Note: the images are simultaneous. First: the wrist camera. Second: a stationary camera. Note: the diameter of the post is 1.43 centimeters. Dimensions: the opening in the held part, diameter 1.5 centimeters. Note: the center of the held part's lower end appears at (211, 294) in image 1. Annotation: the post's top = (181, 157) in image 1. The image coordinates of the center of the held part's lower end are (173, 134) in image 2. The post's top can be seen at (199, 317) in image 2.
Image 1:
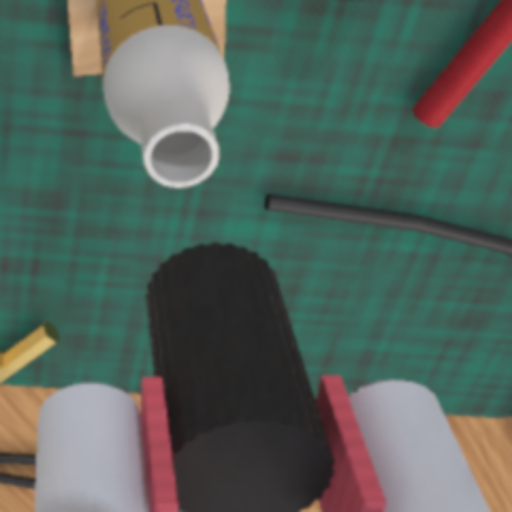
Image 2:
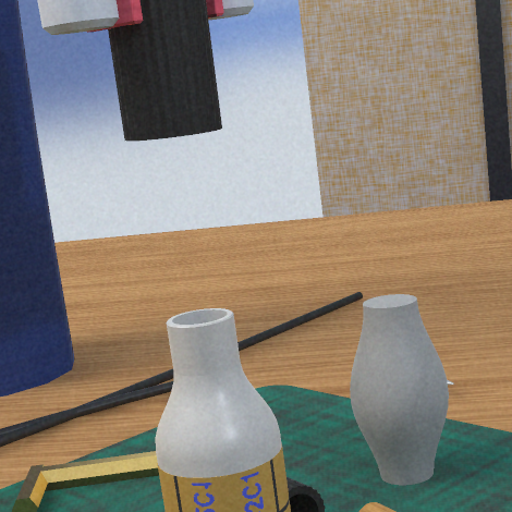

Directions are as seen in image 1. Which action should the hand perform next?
It's lined up and straight, so guide it straight on.
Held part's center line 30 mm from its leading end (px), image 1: (247, 466)
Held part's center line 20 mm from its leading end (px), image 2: (159, 32)
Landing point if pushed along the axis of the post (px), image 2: (200, 317)
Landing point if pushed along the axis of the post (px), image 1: (181, 156)
